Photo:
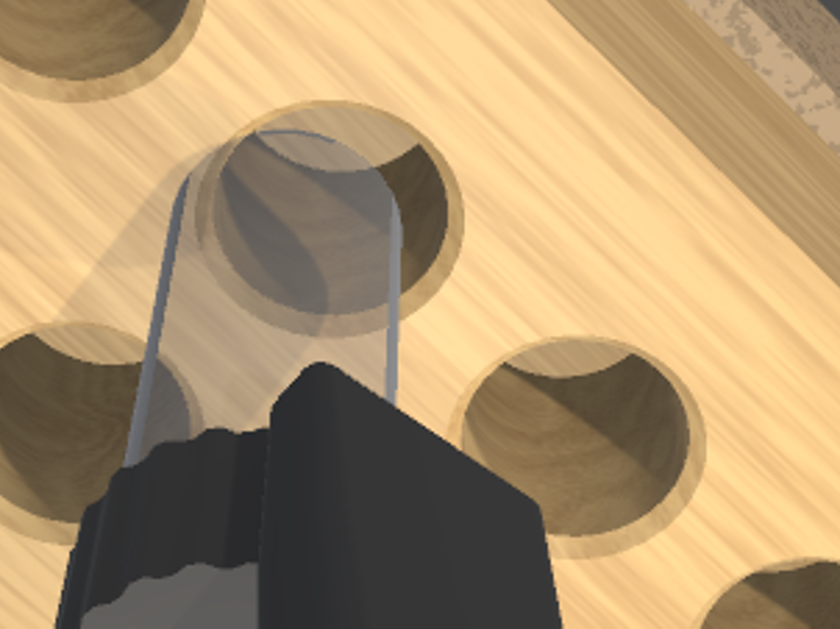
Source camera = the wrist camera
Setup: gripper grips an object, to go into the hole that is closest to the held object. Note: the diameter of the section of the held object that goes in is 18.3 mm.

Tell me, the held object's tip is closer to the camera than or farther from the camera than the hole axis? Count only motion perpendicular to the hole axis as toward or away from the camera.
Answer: closer
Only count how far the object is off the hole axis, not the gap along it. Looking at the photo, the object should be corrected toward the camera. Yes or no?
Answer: No
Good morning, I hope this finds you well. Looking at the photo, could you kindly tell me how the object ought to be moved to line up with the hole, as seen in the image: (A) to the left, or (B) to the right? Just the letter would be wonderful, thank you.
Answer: B
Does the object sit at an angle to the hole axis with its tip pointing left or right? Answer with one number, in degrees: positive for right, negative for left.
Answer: 0
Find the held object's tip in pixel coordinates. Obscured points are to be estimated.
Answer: (286, 226)
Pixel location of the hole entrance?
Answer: (329, 220)
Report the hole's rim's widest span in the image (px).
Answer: 237
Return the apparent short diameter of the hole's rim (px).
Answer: 208
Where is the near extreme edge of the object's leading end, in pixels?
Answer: (294, 134)
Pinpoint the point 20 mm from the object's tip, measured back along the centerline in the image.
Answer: (270, 372)
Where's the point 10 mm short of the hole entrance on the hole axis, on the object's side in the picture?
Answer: (324, 288)
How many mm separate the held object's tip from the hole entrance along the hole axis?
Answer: 5.1 mm
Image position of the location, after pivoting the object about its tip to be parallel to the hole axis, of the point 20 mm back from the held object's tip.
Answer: (271, 372)
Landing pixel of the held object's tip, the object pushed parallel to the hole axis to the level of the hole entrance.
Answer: (289, 193)
